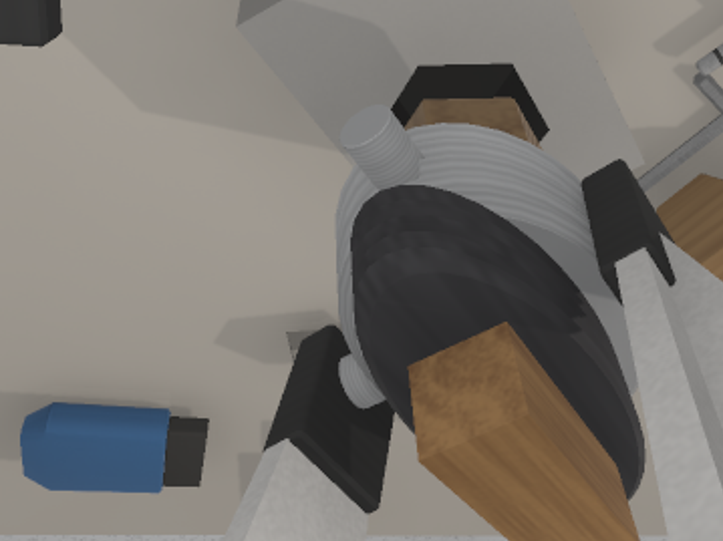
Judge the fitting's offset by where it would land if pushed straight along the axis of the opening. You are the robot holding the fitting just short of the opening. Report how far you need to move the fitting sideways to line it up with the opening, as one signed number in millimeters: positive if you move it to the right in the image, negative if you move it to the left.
+0.8 mm
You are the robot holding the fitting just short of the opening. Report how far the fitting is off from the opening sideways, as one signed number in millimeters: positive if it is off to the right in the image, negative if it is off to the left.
-0.8 mm
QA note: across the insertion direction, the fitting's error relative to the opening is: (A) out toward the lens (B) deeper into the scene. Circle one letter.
A
